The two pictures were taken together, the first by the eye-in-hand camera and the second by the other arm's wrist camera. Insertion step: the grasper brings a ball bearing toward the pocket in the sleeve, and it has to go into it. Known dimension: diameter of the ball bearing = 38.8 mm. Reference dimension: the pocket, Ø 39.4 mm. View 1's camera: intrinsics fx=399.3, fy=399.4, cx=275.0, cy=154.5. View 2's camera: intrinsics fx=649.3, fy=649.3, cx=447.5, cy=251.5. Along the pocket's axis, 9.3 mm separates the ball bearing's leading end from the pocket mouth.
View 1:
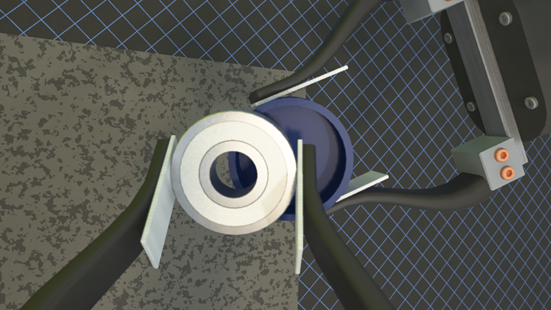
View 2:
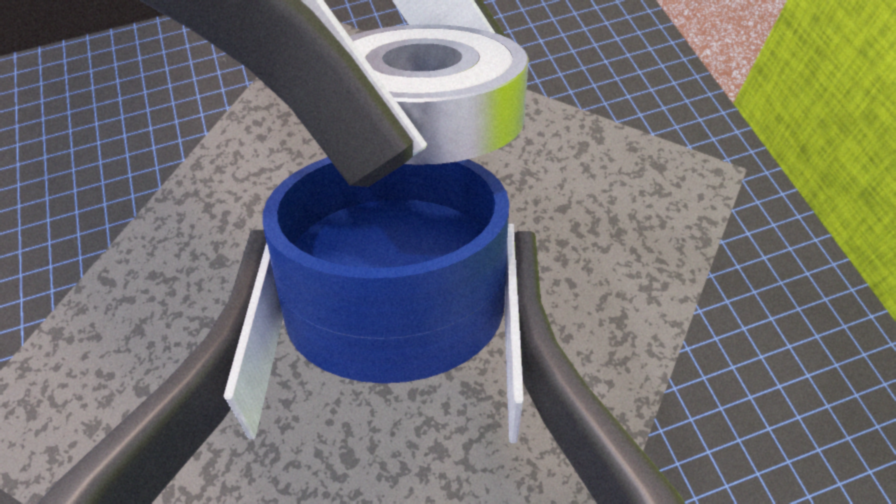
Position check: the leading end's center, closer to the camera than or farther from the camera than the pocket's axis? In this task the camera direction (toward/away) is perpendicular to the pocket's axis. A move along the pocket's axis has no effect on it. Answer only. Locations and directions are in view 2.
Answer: farther
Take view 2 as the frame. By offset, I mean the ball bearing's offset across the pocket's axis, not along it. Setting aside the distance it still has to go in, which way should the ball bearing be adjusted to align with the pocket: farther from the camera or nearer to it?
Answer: Nearer
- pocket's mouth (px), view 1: [290, 161]
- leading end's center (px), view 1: [237, 167]
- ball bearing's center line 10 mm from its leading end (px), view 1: [234, 173]
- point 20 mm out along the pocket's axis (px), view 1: [291, 172]
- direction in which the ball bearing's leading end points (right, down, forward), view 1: [0.02, -0.16, 0.99]
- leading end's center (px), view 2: [424, 115]
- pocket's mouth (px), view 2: [387, 202]
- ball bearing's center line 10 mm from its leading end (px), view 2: [422, 65]
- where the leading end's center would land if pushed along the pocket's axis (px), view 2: [426, 158]
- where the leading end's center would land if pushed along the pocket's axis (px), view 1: [240, 162]
